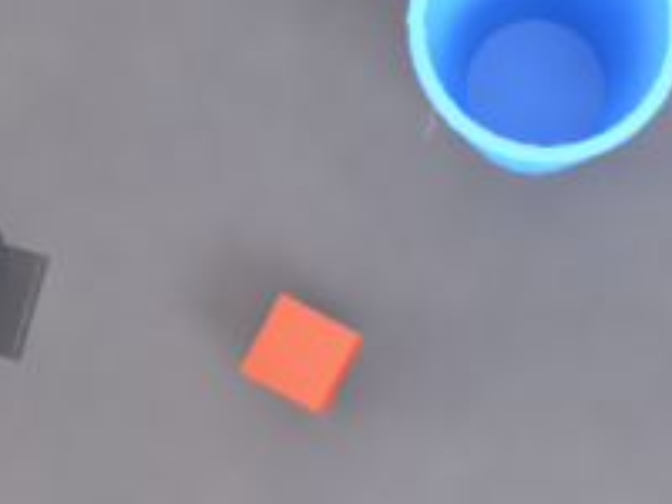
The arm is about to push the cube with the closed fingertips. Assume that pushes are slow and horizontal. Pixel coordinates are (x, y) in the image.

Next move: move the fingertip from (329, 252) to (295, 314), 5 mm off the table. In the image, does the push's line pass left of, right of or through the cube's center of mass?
Left of it

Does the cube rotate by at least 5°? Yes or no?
Yes
